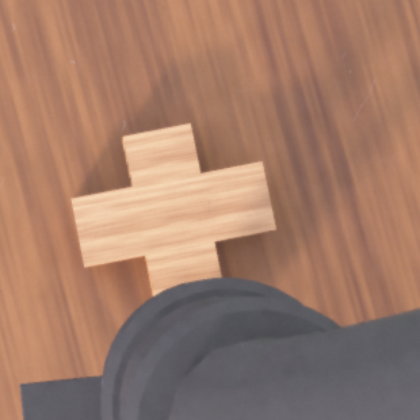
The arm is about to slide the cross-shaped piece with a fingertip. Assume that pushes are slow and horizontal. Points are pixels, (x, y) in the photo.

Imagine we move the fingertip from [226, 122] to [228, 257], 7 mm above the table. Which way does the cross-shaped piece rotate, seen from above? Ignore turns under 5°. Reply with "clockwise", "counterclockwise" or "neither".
clockwise
